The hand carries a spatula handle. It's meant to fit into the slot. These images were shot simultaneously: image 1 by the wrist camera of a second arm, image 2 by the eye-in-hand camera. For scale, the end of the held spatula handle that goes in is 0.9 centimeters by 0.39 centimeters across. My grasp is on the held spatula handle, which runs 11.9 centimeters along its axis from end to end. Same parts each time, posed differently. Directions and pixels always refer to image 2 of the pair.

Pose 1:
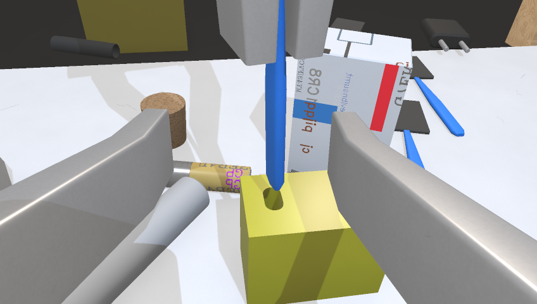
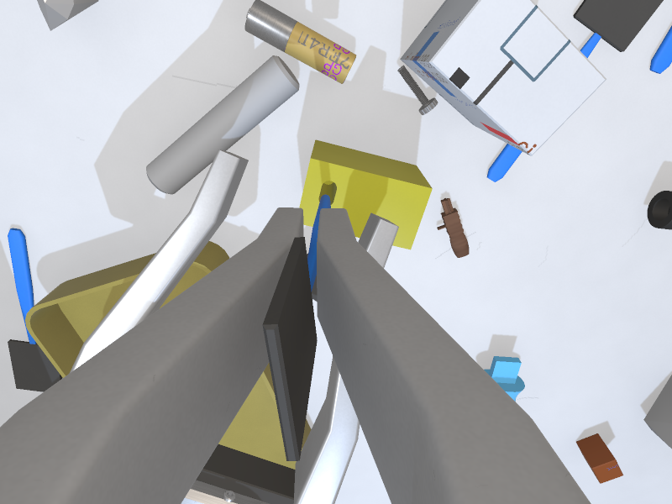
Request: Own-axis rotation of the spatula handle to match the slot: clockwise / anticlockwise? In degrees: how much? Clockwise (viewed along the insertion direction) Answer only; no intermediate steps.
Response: clockwise, 19°
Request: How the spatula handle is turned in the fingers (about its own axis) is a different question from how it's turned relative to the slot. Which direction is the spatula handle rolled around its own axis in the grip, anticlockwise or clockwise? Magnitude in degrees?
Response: anticlockwise, 6°
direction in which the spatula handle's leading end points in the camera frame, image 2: [0.04, -0.39, 0.92]
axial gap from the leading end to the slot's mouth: 0.77 cm

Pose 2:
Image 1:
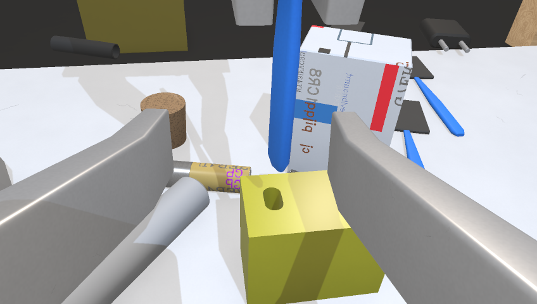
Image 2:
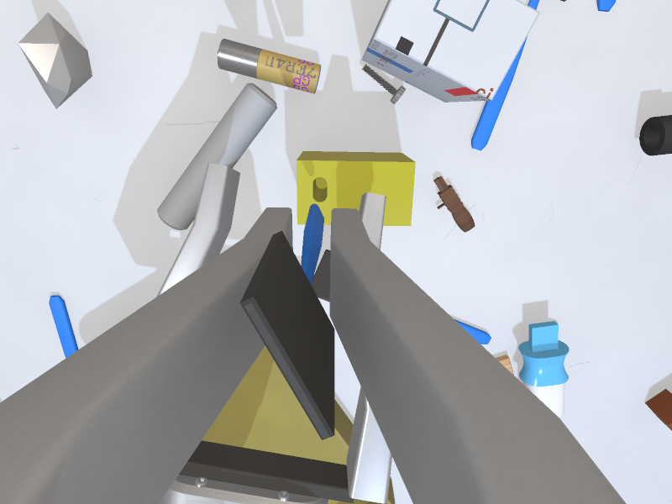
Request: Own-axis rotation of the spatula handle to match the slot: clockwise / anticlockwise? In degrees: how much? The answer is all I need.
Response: clockwise, 26°
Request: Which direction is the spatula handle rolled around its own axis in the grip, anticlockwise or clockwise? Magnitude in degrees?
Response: anticlockwise, 26°
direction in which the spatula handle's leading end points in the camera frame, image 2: [0.00, -0.32, 0.95]
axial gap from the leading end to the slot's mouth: 2.00 cm

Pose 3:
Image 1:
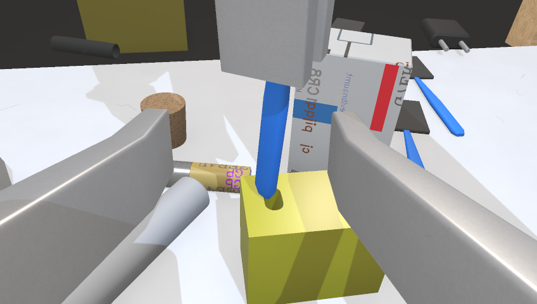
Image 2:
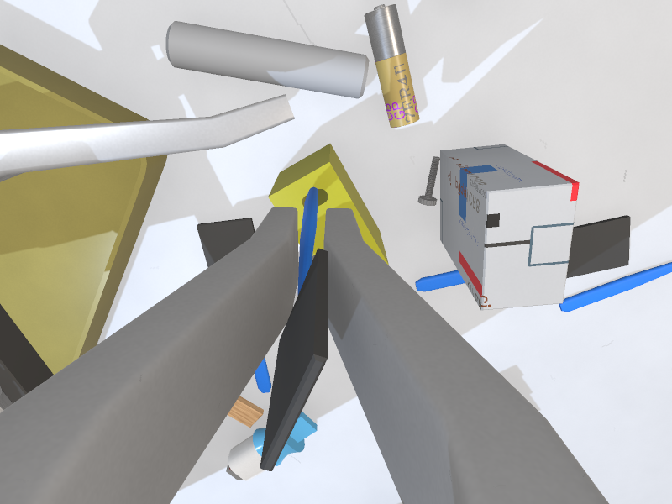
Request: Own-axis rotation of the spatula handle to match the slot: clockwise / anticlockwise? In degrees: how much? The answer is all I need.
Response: clockwise, 39°
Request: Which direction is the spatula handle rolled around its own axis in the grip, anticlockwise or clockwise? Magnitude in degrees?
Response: clockwise, 21°
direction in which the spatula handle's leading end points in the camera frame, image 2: [-0.02, -0.46, 0.89]
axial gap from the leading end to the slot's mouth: 0.18 cm
